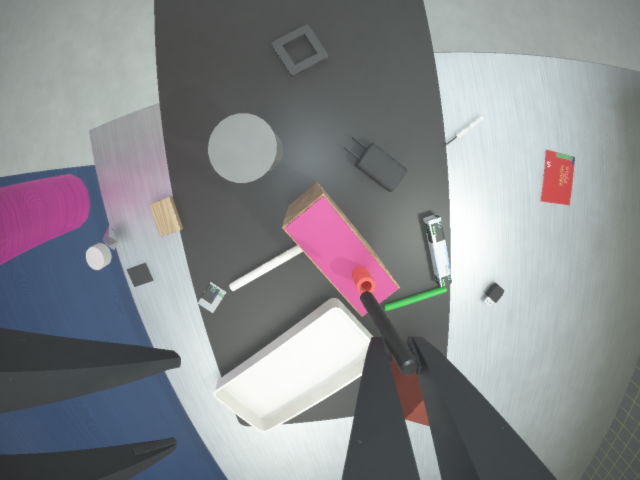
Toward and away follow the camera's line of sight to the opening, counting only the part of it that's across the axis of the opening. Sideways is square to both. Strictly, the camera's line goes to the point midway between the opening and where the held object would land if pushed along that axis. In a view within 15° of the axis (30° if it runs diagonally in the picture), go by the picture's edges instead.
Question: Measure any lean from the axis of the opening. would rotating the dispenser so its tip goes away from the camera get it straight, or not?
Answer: yes
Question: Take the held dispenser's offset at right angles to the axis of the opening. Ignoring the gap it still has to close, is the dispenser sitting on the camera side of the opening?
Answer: Yes
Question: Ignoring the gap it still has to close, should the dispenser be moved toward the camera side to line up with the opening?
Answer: No
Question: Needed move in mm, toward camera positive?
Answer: -6.2 mm
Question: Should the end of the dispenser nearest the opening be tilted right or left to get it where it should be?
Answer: right
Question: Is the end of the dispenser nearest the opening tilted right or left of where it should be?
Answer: left
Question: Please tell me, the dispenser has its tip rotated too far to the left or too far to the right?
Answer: Too far to the left.
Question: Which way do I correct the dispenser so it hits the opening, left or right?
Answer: right
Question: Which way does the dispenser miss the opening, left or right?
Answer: left
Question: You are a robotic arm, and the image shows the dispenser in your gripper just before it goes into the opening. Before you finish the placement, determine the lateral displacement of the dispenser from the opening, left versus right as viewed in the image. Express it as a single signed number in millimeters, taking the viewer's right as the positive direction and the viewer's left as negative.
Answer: -3.9 mm
